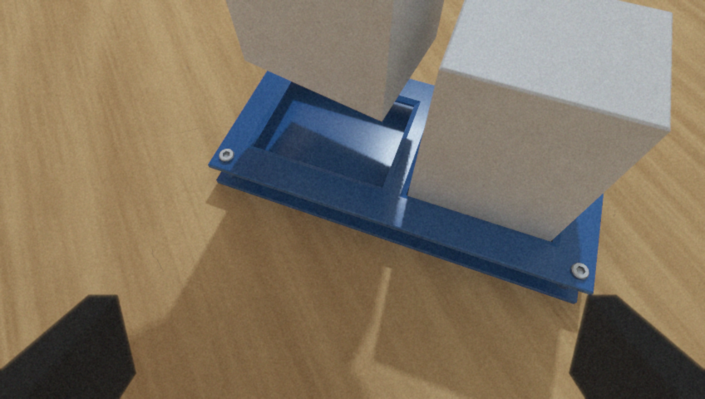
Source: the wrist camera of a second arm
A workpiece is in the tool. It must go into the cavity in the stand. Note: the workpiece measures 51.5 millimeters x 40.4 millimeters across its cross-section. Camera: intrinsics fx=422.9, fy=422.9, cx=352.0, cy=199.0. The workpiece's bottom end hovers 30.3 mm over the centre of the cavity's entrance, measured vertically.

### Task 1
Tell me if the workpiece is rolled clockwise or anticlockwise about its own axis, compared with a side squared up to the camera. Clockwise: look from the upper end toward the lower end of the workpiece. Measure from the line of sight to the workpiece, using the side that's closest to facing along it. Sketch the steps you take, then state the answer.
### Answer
Across its lower end, its midline runs from [279, 24] to [408, 77]
Square to the camera, that would run from [267, 52] to [415, 47]
So it's rolled about 31° clockwise
=> clockwise

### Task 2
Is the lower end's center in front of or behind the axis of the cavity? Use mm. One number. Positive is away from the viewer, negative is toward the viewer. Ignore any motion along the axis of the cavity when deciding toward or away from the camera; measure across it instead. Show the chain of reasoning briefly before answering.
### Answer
Lower end at [341, 50], cavity at [336, 123]
Gap along the axis ≈ 30.3 mm
Pushed straight in, it lands at [343, 108]
Its miss has a component of 14.3 px away from the viewer
Scale that way ≈ 1.98 px/mm
Offset = 14.3 / 1.98 = 7.2 mm
=> 7.2

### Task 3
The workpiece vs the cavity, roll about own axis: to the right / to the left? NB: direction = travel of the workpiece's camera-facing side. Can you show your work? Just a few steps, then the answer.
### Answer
Across its lower end, its midline runs from [279, 24] to [408, 77]
Matched to the cavity, that would run from [274, 31] to [412, 69]
So it's rolled about 9° to the left
=> left

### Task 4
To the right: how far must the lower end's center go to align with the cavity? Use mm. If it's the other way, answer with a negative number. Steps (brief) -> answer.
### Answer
Lower end at [341, 50], cavity at [336, 123]
Gap along the axis ≈ 30.3 mm
Pushed straight in, it lands at [343, 108]
Its miss has a component of 7.5 px to the right
Scale that way ≈ 2.51 px/mm
Offset = 7.5 / 2.51 = 3.0 mm
=> -3.0

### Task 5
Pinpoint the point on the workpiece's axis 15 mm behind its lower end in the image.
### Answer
[340, 13]

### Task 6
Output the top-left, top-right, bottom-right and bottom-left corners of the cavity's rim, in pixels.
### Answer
[296, 70], [414, 103], [382, 186], [252, 144]

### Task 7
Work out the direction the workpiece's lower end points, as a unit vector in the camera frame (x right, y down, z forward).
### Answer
[0.00, 0.44, 0.90]

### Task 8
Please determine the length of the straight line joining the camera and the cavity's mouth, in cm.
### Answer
17.0 cm

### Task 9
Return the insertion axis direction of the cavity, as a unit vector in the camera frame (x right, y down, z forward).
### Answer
[0.00, 0.47, 0.88]
